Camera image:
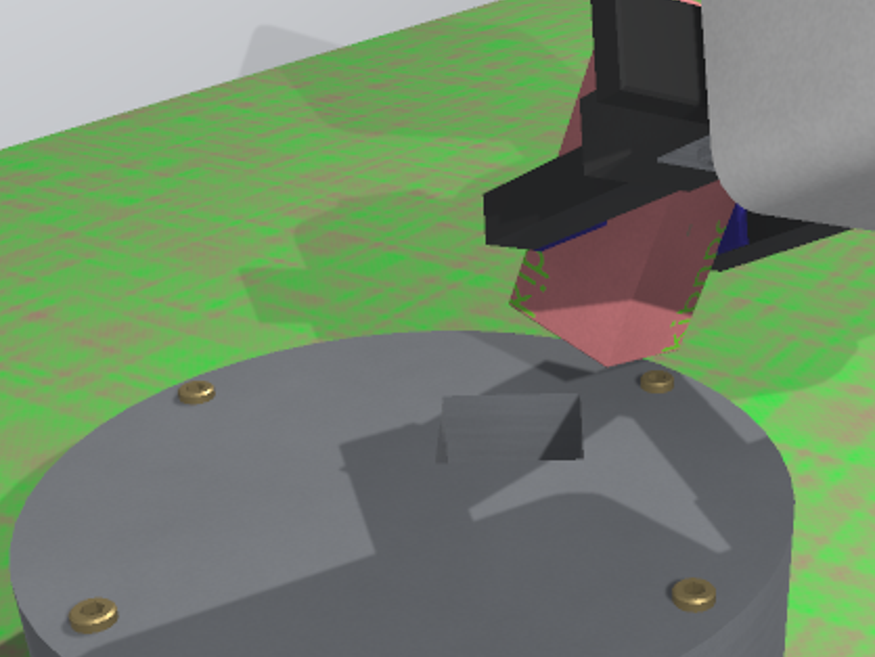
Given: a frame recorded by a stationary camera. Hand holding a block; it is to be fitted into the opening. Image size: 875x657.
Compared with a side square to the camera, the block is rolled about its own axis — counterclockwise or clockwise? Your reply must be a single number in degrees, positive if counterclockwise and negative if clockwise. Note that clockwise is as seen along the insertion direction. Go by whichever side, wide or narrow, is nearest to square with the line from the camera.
-30
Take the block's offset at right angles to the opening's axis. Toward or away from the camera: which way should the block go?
Toward the camera
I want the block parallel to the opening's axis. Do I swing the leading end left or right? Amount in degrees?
Right, 19°
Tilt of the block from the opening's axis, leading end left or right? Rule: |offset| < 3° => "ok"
Left
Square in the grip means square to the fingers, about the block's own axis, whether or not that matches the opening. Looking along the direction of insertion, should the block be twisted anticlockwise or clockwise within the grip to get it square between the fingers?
clockwise
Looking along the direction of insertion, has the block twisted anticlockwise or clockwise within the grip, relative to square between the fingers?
anticlockwise
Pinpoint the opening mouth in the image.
[510, 426]
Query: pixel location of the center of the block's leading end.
[594, 328]
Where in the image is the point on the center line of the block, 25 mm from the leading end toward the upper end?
[637, 211]
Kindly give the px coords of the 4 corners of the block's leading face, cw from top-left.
[507, 305], [584, 292], [678, 350], [606, 368]
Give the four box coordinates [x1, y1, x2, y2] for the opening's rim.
[434, 392, 584, 463]
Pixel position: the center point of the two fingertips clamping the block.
[606, 236]
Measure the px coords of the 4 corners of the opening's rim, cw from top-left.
[443, 396], [579, 392], [584, 459], [434, 463]
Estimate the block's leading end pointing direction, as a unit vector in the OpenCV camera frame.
[-0.34, 0.84, 0.43]
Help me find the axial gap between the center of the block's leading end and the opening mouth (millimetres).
13 mm
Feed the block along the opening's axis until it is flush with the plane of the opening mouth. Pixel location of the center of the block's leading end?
[595, 386]
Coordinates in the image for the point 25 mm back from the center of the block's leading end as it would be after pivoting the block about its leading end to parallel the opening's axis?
[593, 205]
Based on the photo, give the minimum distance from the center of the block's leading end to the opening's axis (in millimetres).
23 mm
